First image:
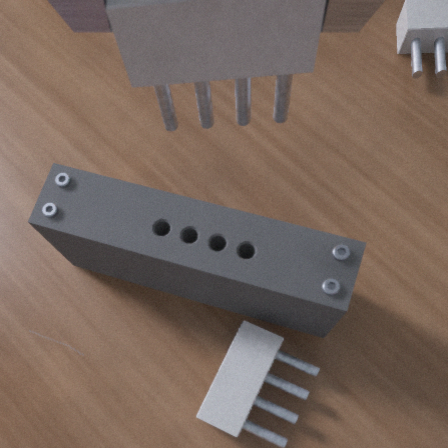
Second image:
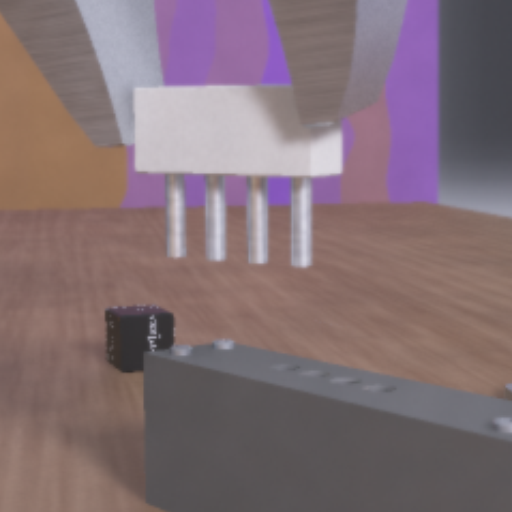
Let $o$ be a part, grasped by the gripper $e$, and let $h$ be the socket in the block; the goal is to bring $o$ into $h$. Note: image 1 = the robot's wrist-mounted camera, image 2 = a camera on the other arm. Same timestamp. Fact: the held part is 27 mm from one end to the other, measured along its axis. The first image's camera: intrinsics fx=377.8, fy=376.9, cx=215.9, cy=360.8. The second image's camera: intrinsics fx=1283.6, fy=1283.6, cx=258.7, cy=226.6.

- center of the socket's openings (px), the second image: (329, 377)
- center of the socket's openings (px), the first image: (203, 239)
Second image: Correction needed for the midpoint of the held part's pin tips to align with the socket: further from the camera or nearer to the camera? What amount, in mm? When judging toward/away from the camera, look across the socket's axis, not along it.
10.2 mm further
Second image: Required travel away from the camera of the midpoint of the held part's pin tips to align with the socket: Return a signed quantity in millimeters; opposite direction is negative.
10.2
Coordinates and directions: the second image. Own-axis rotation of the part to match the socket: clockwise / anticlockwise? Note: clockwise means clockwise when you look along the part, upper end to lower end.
clockwise
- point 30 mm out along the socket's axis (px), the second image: (328, 197)
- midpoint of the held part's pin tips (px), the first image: (225, 121)
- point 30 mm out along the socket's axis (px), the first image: (186, 160)
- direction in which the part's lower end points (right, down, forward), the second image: [0.01, 1.00, 0.09]
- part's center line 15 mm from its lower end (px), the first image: (220, 54)
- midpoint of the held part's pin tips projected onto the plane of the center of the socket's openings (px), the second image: (238, 390)
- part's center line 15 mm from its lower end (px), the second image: (235, 165)
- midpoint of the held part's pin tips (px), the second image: (236, 260)
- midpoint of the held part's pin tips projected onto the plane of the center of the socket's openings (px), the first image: (229, 181)
